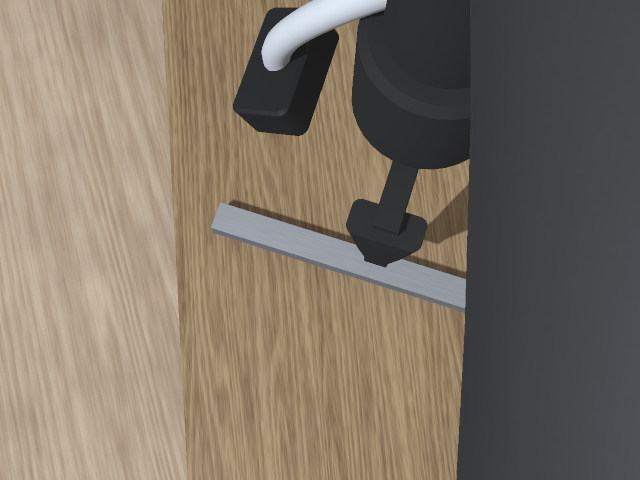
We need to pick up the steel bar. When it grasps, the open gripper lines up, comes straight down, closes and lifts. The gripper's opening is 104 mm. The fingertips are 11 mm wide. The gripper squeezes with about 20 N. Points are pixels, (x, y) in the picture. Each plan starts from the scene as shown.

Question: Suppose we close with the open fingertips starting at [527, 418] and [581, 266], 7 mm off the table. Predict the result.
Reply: The fingers miss it, and close on air.

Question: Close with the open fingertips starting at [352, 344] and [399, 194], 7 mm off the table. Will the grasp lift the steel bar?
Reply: Yes.

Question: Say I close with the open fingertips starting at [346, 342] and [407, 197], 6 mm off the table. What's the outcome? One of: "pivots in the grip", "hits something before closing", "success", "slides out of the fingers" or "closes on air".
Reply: success
